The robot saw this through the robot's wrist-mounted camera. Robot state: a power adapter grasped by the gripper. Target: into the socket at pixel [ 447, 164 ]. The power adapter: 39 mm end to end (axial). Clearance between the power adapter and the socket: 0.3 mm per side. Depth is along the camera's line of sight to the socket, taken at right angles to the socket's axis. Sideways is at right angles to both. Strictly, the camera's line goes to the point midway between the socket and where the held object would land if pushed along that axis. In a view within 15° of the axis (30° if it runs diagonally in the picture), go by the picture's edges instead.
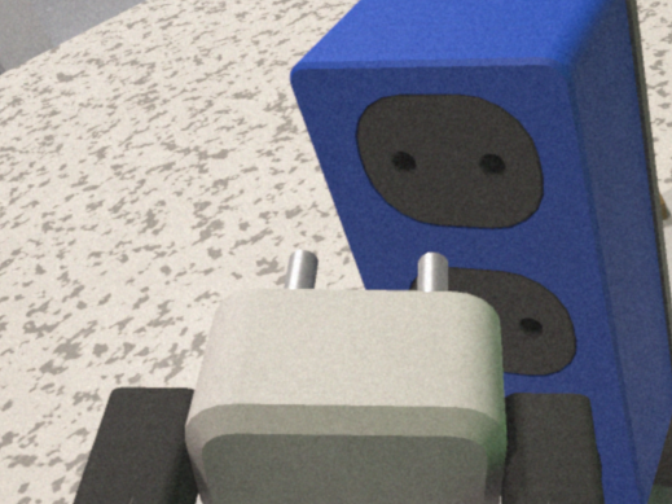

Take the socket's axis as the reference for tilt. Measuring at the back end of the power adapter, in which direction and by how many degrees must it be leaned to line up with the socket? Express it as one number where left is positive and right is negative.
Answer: +19°
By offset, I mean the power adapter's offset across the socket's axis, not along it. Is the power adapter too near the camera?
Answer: Yes
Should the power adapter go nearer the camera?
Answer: No
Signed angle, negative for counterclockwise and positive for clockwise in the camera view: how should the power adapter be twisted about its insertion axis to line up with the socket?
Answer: -16°
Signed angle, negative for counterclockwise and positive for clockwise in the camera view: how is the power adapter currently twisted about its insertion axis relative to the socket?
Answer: 16°
